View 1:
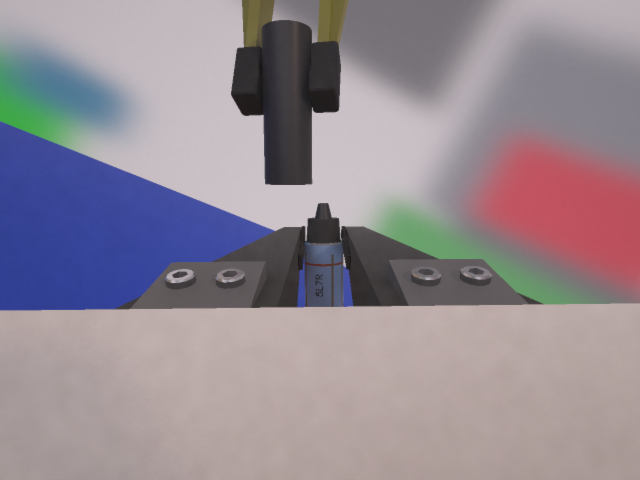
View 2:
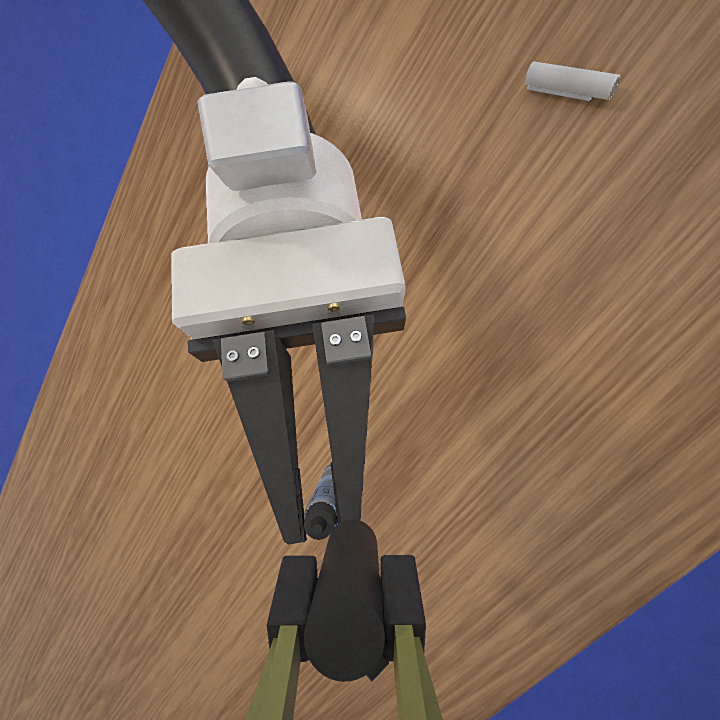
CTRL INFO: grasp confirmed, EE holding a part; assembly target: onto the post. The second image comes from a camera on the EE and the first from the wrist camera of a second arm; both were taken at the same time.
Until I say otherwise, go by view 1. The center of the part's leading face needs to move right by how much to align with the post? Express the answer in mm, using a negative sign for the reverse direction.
11.5
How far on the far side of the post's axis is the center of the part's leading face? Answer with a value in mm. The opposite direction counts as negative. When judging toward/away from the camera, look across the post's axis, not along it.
5.0
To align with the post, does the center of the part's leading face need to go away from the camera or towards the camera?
towards
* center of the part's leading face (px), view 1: x=288, y=184
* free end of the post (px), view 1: x=323, y=203
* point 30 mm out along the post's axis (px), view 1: x=322, y=109
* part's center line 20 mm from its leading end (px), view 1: x=287, y=124
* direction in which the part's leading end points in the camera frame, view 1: [0.00, 0.99, 0.15]
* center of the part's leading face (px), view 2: x=352, y=544
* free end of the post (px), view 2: x=317, y=529
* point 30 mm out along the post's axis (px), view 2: x=304, y=568
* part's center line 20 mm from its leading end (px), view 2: x=350, y=572
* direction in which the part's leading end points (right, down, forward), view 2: [0.01, 0.10, 1.00]
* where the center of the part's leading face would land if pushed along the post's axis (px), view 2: x=352, y=537
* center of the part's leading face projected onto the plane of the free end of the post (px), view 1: x=289, y=203
